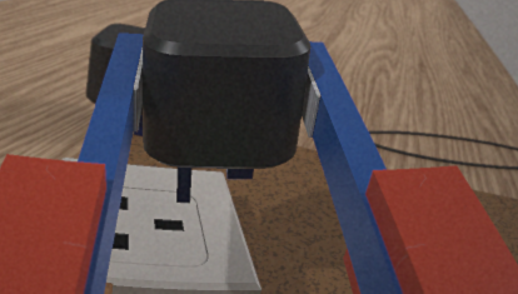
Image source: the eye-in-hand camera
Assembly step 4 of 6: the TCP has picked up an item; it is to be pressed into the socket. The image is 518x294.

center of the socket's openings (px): (147, 223)
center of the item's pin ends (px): (215, 176)
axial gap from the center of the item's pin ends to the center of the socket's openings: 27.0 mm
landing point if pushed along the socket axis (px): (200, 242)
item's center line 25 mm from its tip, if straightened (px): (229, 103)

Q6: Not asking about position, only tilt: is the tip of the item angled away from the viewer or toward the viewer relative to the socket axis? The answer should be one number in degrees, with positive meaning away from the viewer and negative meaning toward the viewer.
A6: 5

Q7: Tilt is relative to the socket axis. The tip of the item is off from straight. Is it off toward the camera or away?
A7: away

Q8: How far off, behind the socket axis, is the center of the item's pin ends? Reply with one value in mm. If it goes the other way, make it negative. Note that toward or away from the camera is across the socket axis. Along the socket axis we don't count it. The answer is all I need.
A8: -5.3

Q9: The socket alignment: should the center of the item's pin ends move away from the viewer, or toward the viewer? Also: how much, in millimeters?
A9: 5.3 mm away

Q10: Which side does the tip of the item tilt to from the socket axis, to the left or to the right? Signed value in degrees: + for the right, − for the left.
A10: 7

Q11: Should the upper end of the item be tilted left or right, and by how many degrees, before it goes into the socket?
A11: Right, 7 degrees

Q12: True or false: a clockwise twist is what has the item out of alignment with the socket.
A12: True

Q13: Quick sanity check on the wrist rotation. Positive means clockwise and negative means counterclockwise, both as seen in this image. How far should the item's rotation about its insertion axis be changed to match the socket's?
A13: -6°

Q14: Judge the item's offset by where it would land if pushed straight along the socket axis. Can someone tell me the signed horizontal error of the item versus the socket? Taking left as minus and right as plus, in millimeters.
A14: +18.8 mm

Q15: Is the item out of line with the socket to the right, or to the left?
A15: right
